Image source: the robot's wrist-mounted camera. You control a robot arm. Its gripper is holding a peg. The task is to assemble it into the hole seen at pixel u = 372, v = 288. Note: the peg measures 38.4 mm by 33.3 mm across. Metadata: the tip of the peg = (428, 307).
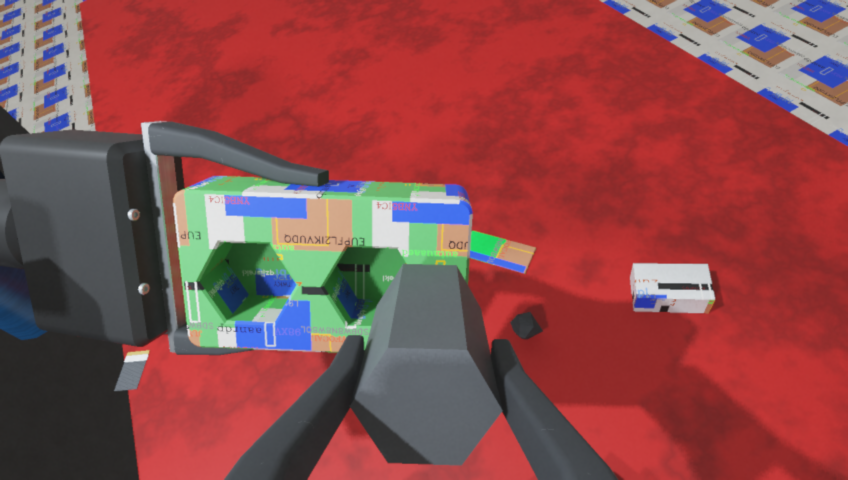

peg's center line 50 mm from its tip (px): (426, 380)
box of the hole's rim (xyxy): [326, 247, 418, 328]
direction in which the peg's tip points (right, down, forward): [0.02, -0.28, 0.96]
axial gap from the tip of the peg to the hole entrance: 14.9 mm
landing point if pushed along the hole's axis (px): (429, 291)
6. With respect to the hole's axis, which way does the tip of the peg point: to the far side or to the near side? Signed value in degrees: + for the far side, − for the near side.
1
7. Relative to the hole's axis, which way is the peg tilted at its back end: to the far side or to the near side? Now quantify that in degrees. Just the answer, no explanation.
near side, 1°
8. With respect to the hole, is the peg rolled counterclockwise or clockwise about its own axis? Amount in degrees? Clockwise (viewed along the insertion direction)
counterclockwise, 1°
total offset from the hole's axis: 22.5 mm
